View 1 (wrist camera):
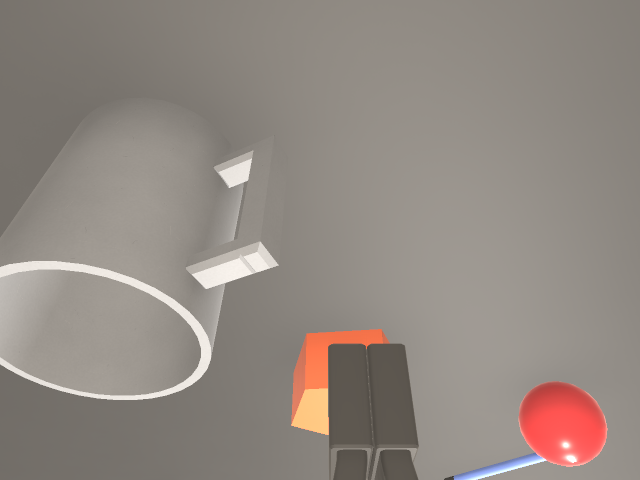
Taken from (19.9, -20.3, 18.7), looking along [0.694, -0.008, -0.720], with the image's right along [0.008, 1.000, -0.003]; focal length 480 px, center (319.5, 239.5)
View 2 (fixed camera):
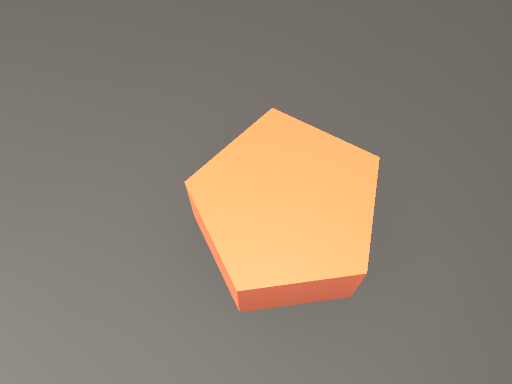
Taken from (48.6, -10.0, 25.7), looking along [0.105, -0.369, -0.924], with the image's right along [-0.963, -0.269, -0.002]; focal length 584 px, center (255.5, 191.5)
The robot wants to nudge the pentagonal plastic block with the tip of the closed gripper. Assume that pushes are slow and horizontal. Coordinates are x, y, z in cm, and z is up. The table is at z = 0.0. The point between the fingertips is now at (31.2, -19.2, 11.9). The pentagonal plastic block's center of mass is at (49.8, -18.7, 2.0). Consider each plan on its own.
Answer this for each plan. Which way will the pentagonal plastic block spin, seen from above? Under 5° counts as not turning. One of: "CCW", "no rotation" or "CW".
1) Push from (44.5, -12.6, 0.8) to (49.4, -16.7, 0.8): CW
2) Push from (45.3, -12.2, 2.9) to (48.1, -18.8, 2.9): CCW
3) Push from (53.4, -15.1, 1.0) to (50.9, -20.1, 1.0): CW
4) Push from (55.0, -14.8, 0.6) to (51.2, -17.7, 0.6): no rotation
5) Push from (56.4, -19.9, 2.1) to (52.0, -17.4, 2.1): CCW
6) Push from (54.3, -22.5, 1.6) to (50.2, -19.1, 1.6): no rotation
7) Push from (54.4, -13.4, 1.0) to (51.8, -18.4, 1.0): CW
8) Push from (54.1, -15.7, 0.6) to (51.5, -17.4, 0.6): no rotation
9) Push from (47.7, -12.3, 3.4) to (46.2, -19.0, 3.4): CCW
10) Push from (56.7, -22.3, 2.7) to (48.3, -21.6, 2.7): CW
